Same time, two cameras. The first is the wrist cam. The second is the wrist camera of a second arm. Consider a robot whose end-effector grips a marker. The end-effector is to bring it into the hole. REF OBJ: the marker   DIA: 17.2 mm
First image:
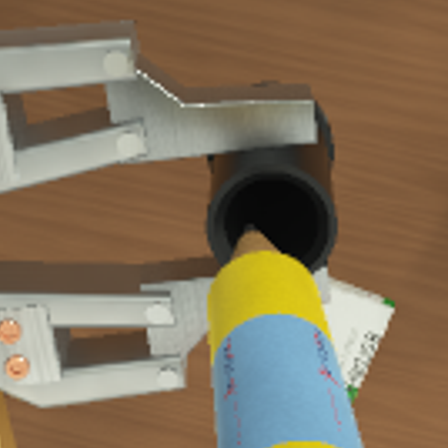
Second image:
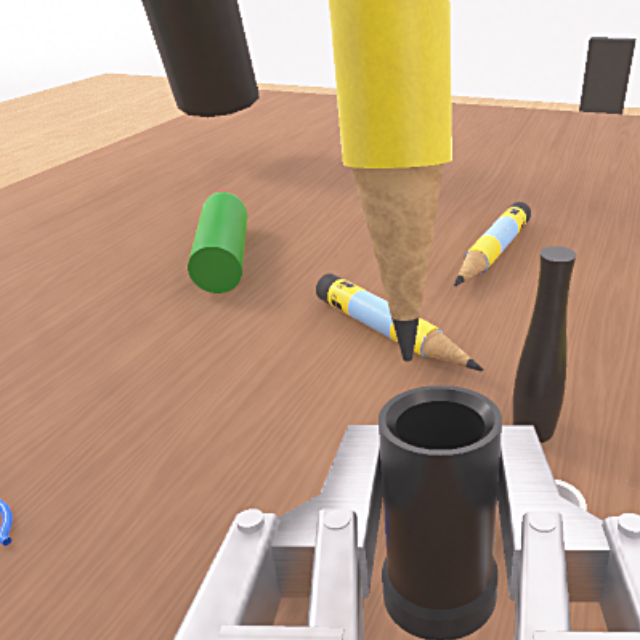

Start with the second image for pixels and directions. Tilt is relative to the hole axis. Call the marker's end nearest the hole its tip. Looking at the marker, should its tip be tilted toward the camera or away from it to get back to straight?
away

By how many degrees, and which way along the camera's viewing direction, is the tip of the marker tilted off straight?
4° toward the camera

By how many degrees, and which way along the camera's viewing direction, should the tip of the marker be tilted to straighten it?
4° away from the camera

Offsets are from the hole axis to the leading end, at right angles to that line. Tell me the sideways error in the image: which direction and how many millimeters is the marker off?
Left, 6.1 mm

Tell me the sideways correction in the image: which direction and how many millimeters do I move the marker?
Right, 6.1 mm

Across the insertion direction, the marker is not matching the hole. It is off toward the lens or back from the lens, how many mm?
Toward the lens, 3.2 mm.

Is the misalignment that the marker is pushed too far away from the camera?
No
